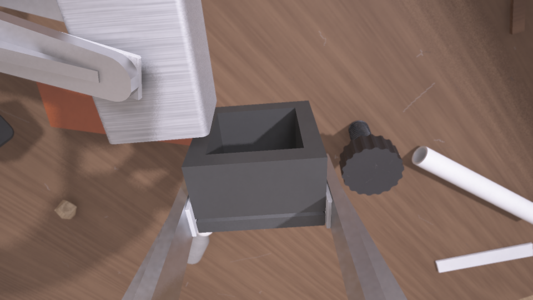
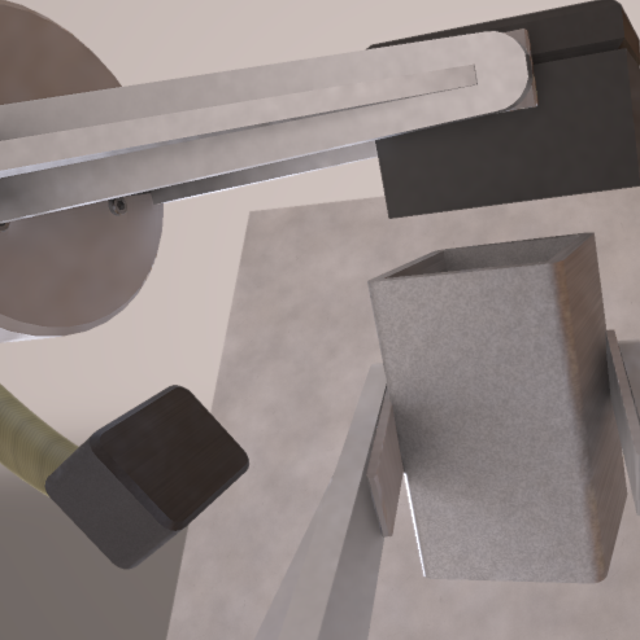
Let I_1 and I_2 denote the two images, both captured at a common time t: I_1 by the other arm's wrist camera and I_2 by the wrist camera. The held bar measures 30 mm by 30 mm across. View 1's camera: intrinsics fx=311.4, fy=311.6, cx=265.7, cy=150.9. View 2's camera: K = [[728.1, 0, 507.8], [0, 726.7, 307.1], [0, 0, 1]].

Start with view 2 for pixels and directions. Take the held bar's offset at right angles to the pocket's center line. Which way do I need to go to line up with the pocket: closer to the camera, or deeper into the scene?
Deeper into the scene.

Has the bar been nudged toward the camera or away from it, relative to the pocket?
Toward it

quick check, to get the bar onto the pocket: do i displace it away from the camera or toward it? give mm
away from the camera, 26.9 mm

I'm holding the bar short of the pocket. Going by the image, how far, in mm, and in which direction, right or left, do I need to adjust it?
9.5 mm, right

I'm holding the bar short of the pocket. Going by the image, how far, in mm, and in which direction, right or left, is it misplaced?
9.5 mm, left
